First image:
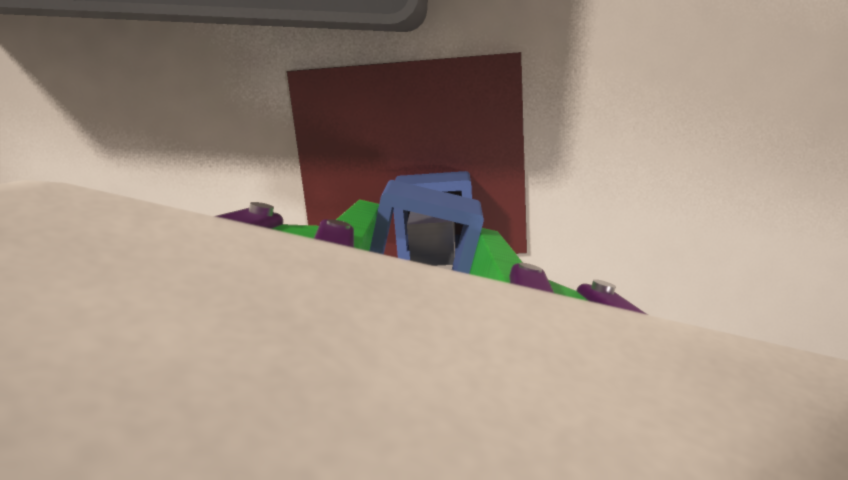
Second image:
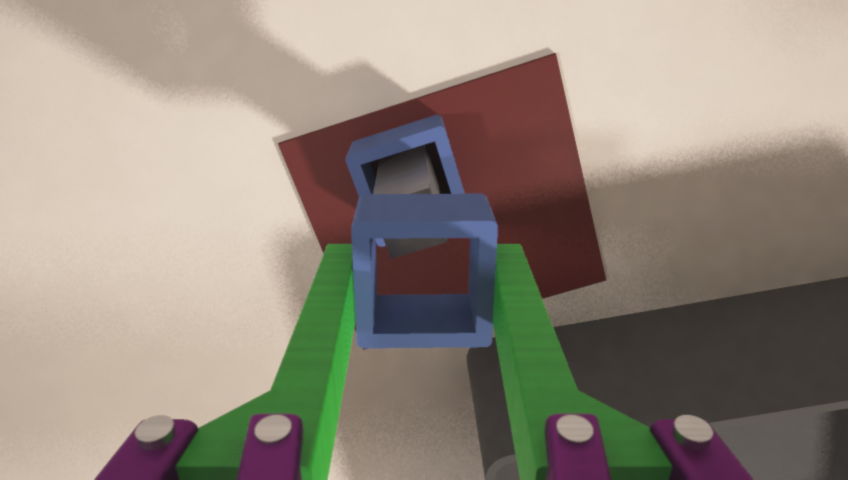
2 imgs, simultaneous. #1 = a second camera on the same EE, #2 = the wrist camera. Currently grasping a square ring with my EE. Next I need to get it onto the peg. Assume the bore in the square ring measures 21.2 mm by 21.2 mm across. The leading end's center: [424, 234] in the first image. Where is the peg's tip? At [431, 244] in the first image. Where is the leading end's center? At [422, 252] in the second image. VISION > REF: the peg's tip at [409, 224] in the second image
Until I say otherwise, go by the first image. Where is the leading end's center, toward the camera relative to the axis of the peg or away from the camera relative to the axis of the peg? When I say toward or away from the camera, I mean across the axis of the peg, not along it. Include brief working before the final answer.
The first image: leading end at [424, 234], peg at [431, 244]
The second image: leading end at [422, 252], peg at [409, 224]
Let g be the gap along the axis, d the offset away from the first image's camera, and s the offset to the right in the first image
s ≈ -2.5 mm
In the first image it looks -2.9 mm out along the axis: 0.3 g + 0.95 d + 0.02 s = -2.9
In the second image it looks 6.4 mm out along the axis: 0.35 g - 0.93 d + 0.11 s = 6.4
Solving: g = 6.0 mm, d = -4.9 mm
Answer: Toward

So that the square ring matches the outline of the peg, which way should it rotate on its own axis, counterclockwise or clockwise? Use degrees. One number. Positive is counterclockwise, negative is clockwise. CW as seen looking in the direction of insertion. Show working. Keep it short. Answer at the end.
Across its leading end, its midline runs from [378, 223] to [469, 245]
Matched to the peg, that would run from [378, 237] to [471, 231]
So it's rolled about 18° clockwise
Answer: 18

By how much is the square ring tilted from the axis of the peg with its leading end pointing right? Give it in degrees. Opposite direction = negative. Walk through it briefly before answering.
Leading end at [424, 234]
10 mm back along its center line: [422, 244]
If it were straight, that would be at [422, 244]
The difference has a component of 0.0 px right
At about 3.53 px/mm, that's 0.0 / 3.53 = 0.0 mm
Its back end leans asin(0.0 / 10) = 0° that way
Answer: 0

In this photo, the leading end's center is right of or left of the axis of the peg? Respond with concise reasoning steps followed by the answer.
Leading end at [424, 234], peg at [431, 244]
Gap along the axis ≈ 6.1 mm
Pushed straight on, it lands at [425, 228]
Its miss has a component of 8.0 px left
Scale that way ≈ 3.22 px/mm
Offset = 8.0 / 3.22 = 2.5 mm
Answer: Left
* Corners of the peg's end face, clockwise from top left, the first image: [406, 224], [452, 221], [455, 264], [410, 267]
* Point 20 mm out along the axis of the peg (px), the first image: [428, 266]
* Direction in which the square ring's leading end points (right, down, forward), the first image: [0.04, -0.29, 0.95]
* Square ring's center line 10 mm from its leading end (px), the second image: [423, 271]
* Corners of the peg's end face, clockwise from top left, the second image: [370, 205], [429, 187], [447, 242], [390, 258]
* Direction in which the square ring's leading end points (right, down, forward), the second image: [-0.02, -0.38, 0.93]
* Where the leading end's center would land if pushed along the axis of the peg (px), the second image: [422, 242]
